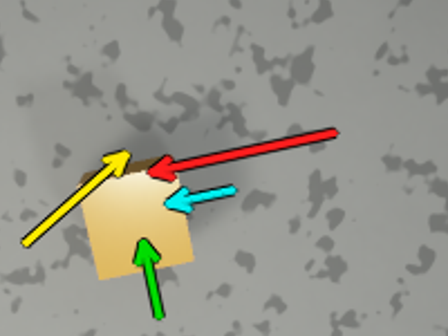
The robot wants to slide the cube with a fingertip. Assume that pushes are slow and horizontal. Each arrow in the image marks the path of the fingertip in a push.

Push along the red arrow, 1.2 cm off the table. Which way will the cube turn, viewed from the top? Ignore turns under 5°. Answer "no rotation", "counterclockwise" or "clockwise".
counterclockwise
